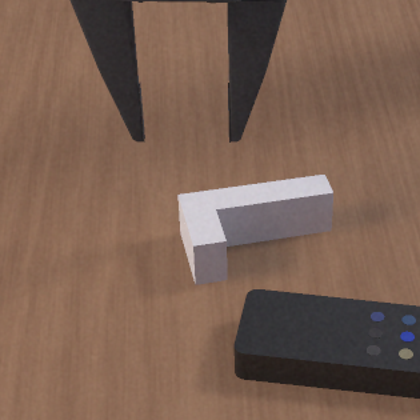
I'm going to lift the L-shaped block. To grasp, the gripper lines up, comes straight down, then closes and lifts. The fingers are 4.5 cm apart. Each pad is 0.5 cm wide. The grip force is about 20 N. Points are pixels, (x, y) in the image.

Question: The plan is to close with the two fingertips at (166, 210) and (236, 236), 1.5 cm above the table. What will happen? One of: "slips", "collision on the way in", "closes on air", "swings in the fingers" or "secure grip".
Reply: secure grip
